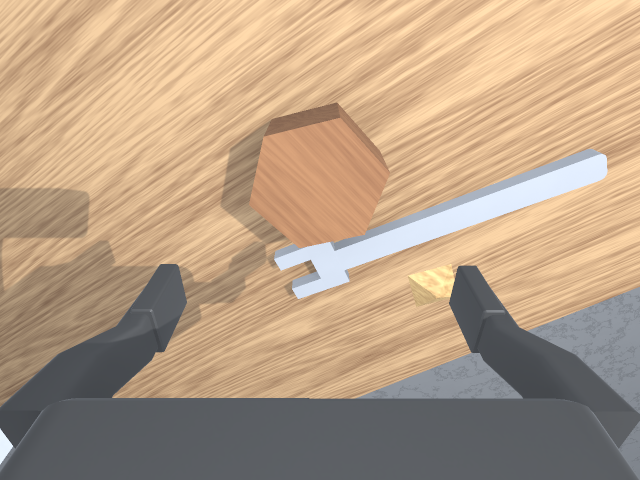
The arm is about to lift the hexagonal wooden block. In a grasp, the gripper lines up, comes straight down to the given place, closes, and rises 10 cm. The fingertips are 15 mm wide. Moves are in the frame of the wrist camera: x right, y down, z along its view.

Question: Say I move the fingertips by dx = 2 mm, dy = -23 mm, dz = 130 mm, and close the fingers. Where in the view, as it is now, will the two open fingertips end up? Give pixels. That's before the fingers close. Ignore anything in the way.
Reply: [253, 230] and [390, 230]

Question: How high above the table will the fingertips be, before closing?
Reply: 22 mm

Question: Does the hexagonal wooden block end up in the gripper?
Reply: No.

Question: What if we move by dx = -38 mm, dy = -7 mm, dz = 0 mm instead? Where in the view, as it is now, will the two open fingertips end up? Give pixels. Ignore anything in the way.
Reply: [81, 263] and [350, 264]

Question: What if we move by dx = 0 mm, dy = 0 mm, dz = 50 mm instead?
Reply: [220, 272] and [417, 273]

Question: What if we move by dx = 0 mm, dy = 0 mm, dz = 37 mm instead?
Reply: [213, 274] and [424, 275]

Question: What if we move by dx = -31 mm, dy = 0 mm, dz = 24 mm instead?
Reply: [132, 277] and [361, 278]

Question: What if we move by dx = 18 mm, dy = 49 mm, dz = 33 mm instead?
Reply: [250, 382] and [466, 382]

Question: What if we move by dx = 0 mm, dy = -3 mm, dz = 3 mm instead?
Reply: [186, 275] and [450, 276]

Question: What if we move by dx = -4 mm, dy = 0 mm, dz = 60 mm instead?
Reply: [218, 270] and [404, 271]
